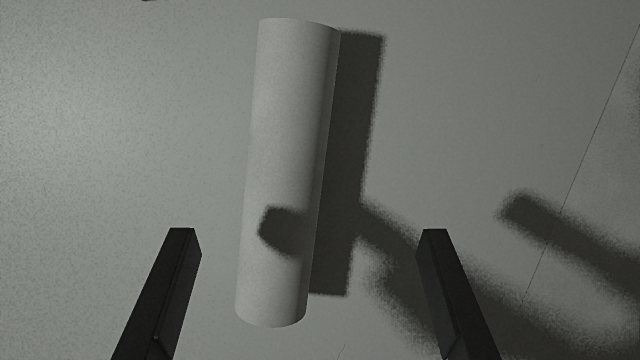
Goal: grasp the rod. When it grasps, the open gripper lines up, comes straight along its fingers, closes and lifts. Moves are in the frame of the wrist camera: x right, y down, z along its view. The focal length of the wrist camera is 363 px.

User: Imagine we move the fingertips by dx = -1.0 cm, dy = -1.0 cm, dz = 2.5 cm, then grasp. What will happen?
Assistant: It slips out of the fingers as they lift.
